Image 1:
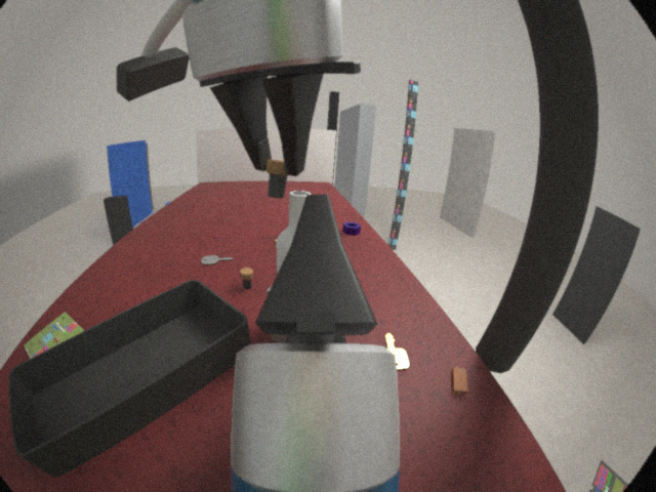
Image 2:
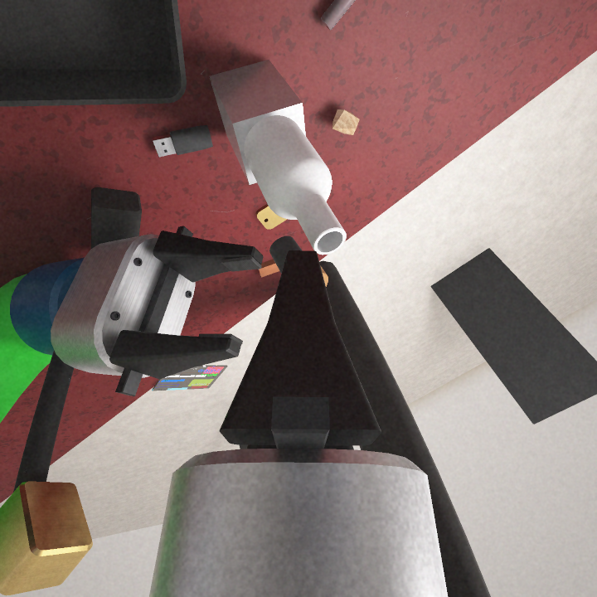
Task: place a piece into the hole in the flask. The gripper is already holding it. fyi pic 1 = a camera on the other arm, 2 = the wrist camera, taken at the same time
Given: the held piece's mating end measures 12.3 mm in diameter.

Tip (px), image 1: (275, 196)
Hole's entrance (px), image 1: (300, 193)
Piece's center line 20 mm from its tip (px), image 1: (279, 167)
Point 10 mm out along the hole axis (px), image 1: (300, 180)
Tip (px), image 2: (282, 246)
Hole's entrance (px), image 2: (330, 242)
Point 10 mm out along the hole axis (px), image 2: (339, 257)
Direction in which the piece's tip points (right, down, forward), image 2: [-0.46, -0.74, 0.49]
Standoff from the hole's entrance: 0.9 mm
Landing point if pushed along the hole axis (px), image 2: (281, 245)
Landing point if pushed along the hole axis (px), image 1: (275, 197)

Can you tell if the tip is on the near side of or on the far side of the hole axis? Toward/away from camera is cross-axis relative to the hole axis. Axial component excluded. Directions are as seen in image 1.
Near side

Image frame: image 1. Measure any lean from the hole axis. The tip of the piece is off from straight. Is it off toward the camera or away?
toward

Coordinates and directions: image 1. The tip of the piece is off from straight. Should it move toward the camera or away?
away

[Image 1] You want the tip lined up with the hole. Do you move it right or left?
Right

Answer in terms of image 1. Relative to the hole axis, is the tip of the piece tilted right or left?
Left

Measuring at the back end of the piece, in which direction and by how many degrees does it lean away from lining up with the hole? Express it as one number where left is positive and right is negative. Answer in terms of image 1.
-6°

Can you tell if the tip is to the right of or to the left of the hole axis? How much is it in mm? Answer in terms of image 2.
Left, 19.1 mm

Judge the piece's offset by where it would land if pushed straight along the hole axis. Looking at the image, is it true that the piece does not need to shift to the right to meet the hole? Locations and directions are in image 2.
No
